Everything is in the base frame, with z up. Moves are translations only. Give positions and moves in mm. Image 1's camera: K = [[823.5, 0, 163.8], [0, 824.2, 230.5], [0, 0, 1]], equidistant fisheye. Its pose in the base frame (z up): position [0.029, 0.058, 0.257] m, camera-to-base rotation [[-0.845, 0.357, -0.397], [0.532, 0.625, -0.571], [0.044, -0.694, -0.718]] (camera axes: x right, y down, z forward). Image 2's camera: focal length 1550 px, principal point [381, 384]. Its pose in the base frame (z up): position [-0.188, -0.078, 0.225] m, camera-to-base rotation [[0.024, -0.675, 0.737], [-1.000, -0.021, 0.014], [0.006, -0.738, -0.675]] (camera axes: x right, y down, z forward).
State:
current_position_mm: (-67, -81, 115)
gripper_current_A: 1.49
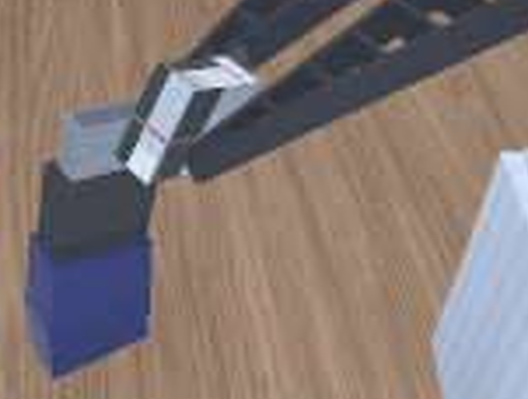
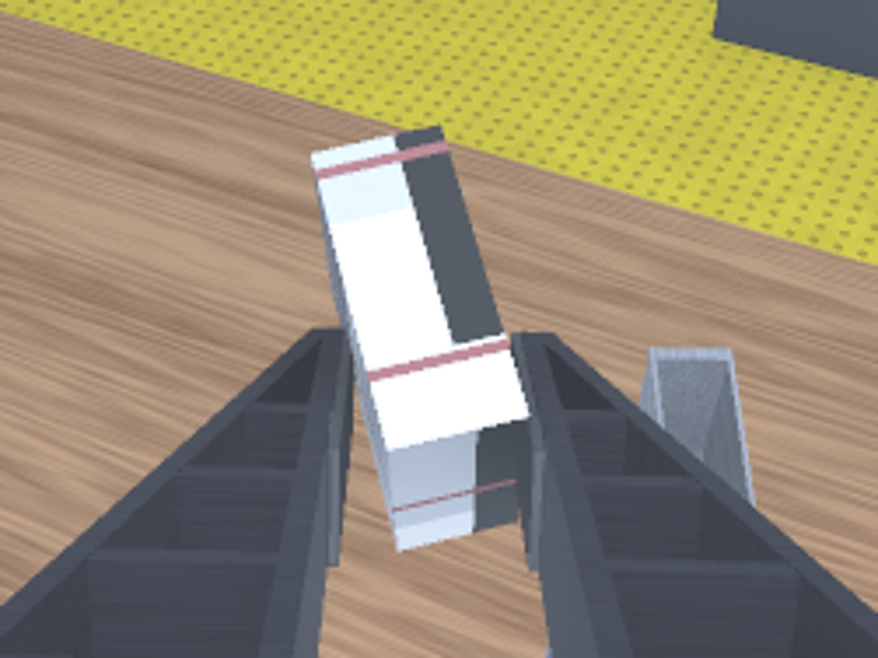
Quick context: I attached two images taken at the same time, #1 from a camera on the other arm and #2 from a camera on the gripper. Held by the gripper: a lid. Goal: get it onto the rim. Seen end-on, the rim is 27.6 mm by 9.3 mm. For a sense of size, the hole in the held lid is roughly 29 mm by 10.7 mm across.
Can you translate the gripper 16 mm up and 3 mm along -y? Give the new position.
(-67, -84, 131)
